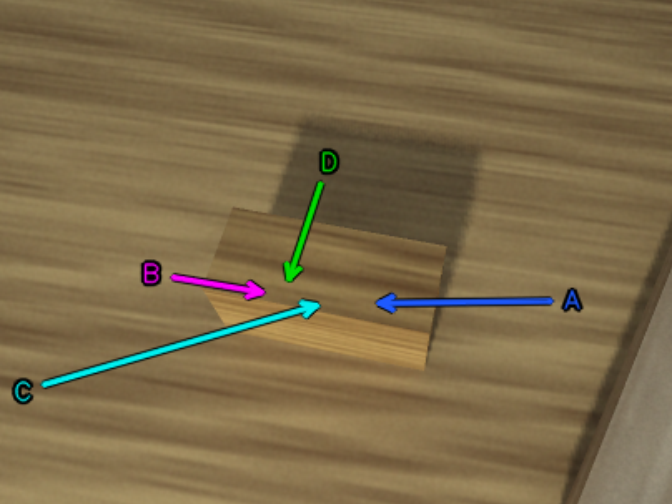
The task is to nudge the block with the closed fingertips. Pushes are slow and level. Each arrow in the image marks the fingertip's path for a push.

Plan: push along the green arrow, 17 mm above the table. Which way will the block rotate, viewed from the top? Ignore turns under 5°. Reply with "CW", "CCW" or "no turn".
CCW

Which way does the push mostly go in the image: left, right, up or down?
down

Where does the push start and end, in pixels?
From [320, 183] to [289, 278]
